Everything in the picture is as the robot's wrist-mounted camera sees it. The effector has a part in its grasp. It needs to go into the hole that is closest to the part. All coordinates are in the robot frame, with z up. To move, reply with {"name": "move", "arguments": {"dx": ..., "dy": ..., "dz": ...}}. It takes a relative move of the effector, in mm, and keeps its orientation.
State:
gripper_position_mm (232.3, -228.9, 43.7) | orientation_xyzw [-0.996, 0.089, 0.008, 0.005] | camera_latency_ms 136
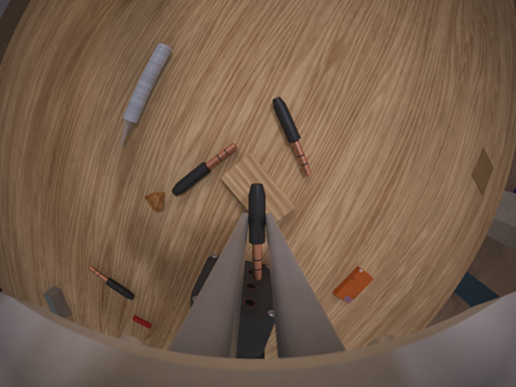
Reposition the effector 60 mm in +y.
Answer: {"name": "move", "arguments": {"dx": 0.0, "dy": 60.0, "dz": 0.0}}
